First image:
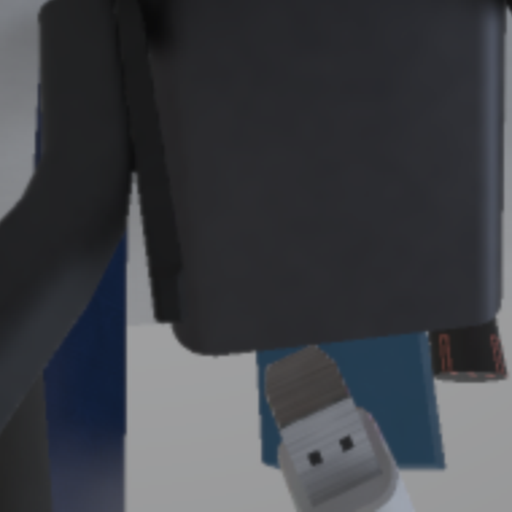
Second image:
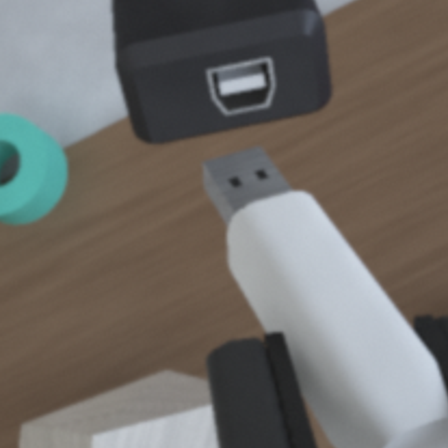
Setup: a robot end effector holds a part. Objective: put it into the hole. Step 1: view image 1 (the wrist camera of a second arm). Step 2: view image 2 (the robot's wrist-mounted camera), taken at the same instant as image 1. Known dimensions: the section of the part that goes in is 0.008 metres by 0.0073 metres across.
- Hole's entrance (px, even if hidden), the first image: (342, 277)
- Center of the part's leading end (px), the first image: (301, 381)
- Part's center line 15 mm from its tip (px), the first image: (343, 479)
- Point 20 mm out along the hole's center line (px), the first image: (348, 432)
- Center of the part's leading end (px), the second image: (231, 174)
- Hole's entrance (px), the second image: (243, 87)
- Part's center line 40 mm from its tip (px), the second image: (390, 414)
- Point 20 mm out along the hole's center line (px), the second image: (265, 179)
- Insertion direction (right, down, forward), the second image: [-0.09, -0.60, 0.80]
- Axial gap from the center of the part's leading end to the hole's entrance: 15.2 mm
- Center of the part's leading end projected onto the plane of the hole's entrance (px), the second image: (217, 105)
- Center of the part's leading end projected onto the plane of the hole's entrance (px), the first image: (295, 263)
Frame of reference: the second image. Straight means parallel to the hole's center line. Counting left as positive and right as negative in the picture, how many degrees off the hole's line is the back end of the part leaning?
-15°
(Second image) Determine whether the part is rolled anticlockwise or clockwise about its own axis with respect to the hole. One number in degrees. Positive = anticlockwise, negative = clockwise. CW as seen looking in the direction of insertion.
-7
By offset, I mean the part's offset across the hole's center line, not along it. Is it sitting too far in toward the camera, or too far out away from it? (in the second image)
Too far out away from it
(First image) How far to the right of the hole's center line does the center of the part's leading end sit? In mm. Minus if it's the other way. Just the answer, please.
-4.5
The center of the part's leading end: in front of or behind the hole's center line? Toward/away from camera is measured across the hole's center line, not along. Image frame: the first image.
Behind
